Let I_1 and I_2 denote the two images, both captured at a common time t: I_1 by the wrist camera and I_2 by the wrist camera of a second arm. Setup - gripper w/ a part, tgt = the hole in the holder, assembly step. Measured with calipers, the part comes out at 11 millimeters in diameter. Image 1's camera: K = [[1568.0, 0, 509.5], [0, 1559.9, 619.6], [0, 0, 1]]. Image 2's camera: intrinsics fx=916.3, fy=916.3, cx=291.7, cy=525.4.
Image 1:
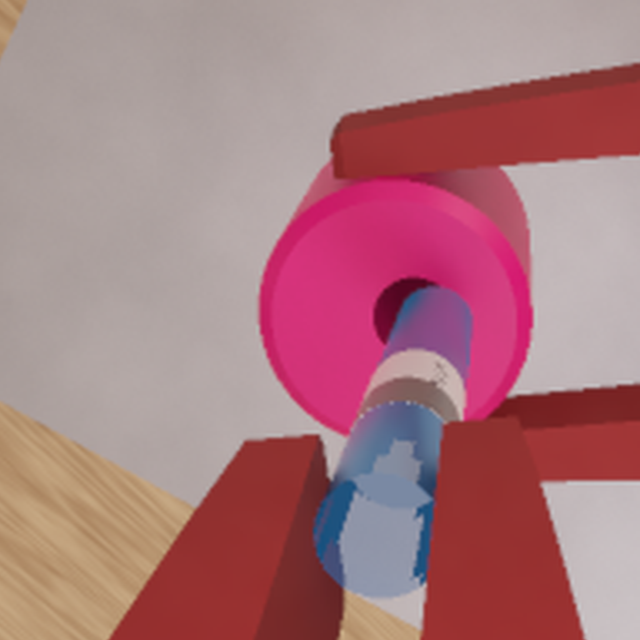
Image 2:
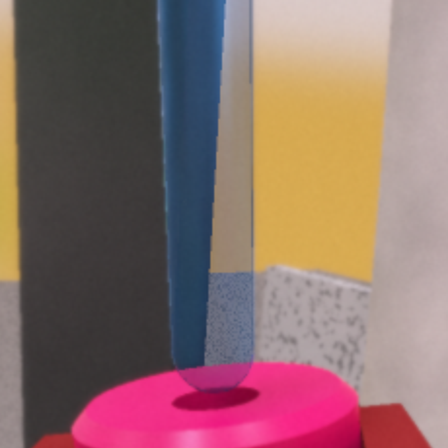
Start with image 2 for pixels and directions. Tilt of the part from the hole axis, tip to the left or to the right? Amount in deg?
left, 6 degrees
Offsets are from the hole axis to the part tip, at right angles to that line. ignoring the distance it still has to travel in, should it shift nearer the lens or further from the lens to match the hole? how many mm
further from the lens, 3.5 mm
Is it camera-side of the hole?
Yes.
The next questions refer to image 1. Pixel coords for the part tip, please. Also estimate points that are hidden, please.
[437, 318]
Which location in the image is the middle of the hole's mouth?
[414, 318]
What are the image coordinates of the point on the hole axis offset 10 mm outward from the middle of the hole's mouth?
[410, 338]
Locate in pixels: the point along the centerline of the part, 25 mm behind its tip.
[429, 350]
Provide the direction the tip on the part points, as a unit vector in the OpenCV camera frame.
[0.00, -0.35, 0.94]
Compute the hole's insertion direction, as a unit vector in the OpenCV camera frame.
[0.00, -0.45, 0.89]
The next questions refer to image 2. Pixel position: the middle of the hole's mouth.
[215, 398]
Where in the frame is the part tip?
[214, 391]
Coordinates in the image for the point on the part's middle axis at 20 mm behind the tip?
[210, 237]
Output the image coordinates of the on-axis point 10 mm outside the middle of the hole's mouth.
[206, 326]
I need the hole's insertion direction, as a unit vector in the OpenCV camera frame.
[0.10, 0.92, 0.38]
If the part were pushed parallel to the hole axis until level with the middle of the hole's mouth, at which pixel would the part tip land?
[215, 404]
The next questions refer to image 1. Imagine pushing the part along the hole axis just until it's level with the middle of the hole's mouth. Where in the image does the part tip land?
[438, 315]
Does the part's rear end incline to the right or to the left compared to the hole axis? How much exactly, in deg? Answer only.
left, 1 degree
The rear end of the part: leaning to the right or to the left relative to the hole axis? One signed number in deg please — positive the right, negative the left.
-1
